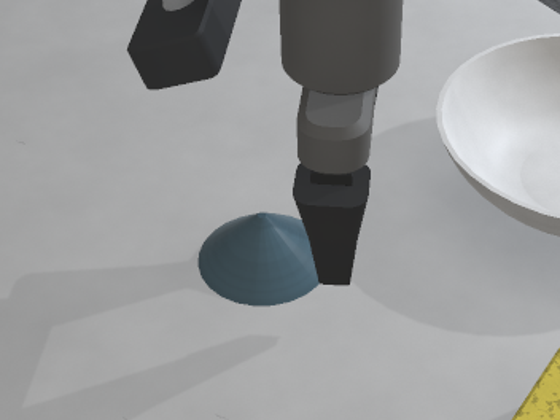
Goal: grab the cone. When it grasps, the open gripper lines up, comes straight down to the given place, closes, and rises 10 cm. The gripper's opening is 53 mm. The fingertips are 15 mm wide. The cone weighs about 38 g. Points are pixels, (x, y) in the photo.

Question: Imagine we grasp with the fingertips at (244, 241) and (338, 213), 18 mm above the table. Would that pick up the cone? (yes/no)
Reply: no
